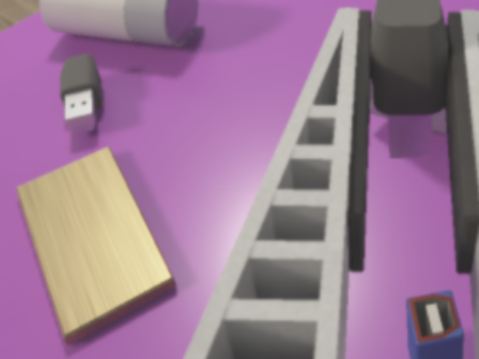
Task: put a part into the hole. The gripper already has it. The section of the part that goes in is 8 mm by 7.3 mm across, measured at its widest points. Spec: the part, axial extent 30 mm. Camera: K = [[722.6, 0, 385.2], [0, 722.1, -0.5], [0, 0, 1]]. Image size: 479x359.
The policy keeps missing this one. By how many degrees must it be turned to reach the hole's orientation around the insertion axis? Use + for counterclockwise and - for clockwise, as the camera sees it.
11°
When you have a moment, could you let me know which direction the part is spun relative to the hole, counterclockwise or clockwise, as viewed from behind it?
Clockwise
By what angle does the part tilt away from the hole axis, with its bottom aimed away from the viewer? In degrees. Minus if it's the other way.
1
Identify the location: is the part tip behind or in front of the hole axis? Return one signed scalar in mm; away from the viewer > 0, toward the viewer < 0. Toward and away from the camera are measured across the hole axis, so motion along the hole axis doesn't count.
1.5
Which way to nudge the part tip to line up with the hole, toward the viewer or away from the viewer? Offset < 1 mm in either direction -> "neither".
toward
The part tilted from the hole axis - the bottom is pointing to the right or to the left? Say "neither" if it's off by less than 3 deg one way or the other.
neither
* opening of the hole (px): (434, 316)
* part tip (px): (410, 141)
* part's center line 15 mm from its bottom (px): (409, 78)
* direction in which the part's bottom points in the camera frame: [0.03, 0.80, 0.59]
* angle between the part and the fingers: 94 deg
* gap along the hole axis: 53.0 mm
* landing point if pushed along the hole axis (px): (414, 309)
